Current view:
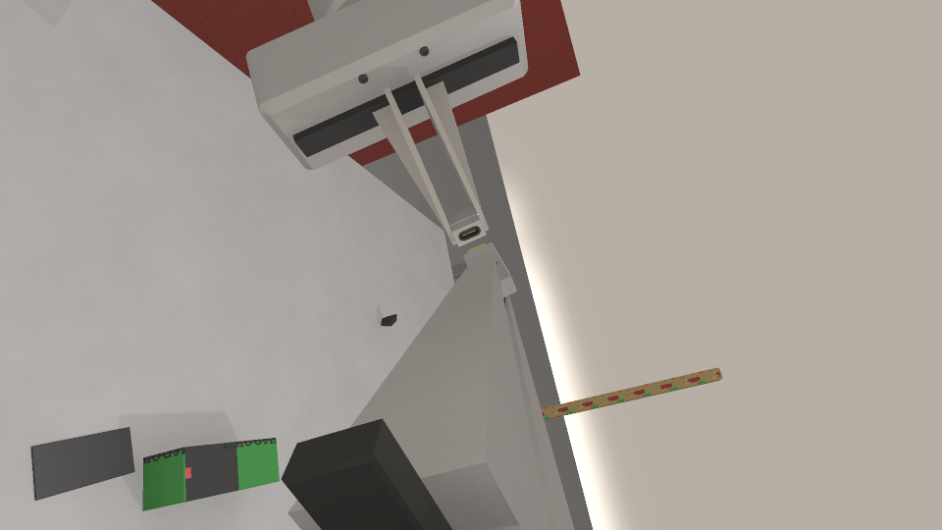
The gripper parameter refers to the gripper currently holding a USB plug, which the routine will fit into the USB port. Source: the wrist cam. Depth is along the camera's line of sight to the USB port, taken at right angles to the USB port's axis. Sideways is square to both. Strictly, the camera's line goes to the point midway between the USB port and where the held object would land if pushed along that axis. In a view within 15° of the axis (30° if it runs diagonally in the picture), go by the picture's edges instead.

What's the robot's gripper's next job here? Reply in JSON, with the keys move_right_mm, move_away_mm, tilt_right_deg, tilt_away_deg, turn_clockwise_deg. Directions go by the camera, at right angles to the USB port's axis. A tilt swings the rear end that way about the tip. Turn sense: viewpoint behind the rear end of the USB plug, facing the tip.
{"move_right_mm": 0.0, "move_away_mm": 0.0, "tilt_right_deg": 0, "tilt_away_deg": 0, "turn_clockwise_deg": 0}
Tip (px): (477,248)
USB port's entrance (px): (469,233)
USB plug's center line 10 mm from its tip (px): (481,257)
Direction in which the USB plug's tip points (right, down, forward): [-0.16, -0.38, 0.91]
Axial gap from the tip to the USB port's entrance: 20 mm
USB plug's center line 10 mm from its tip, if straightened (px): (481,257)
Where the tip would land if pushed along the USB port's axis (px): (469,233)
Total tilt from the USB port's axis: 0°
